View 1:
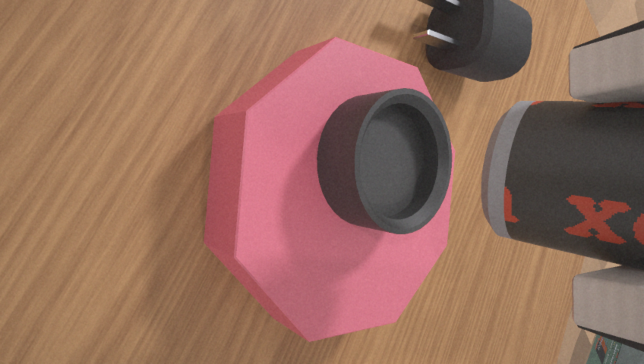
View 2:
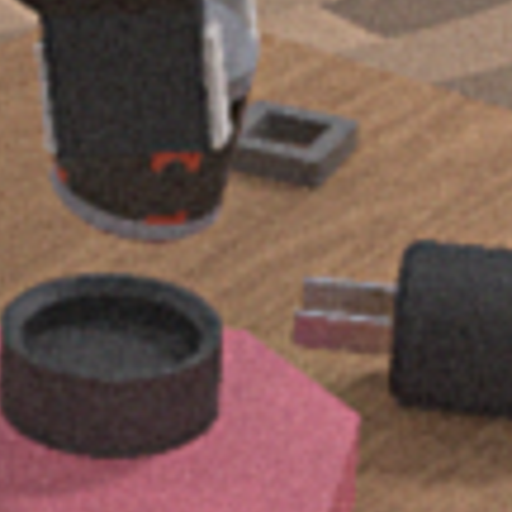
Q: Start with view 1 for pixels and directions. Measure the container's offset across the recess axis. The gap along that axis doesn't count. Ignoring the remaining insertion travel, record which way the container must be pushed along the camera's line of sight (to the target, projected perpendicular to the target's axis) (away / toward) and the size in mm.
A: Toward, 3.1 mm
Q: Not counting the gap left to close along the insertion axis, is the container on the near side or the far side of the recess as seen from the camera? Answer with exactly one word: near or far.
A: far
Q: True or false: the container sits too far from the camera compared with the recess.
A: True
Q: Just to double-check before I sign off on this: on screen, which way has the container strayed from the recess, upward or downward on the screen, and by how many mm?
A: Downward, 0.9 mm
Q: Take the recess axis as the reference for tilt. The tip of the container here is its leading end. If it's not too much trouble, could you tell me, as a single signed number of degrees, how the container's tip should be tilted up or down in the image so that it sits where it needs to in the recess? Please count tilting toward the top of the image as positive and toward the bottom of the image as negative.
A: -5°
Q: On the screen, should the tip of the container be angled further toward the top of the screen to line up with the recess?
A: No
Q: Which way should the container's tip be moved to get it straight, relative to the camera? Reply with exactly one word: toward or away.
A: away
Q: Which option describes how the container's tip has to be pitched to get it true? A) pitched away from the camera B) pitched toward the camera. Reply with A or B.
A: A
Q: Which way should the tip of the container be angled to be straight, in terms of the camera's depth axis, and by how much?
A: Away from the camera, 10°
